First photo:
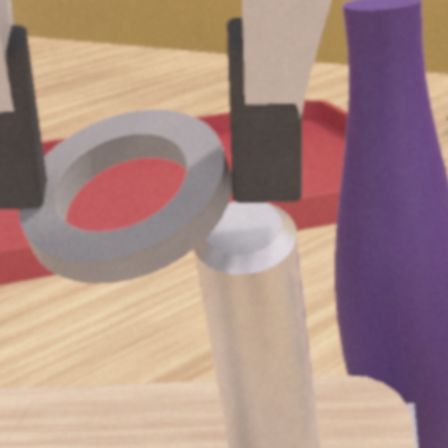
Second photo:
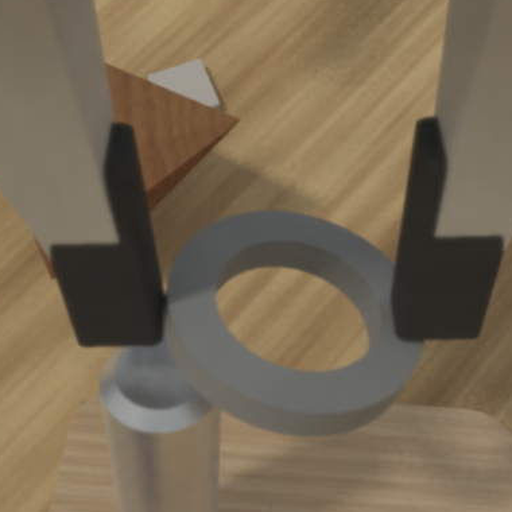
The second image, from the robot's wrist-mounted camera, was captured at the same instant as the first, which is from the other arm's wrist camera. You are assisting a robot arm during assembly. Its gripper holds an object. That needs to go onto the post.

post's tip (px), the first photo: (242, 226)
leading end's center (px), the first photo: (130, 204)
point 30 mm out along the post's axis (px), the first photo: (218, 63)
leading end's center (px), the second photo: (289, 327)
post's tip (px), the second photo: (161, 370)
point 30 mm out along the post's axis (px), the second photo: (150, 193)
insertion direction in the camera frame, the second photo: [-0.08, 0.66, 0.75]
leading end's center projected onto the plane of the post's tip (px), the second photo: (284, 364)
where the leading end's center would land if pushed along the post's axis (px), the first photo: (138, 243)
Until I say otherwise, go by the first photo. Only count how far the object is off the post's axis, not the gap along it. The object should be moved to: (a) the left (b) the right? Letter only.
b
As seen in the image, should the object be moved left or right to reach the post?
Right
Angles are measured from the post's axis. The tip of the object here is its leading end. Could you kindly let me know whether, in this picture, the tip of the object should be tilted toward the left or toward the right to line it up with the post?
The tip should be tilted toward the left.
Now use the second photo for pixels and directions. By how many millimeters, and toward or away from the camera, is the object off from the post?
1.6 mm away from the camera.
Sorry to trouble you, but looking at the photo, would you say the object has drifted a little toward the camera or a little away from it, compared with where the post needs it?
away
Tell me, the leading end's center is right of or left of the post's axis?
right
